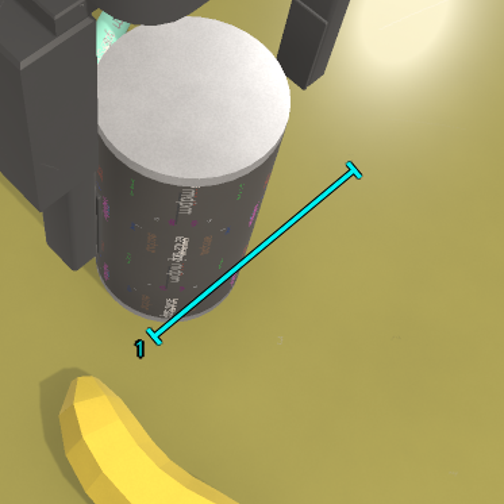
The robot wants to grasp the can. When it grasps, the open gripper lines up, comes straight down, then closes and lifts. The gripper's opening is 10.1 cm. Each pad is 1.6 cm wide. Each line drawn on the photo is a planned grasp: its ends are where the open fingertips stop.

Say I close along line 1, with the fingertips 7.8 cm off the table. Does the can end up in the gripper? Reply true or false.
false
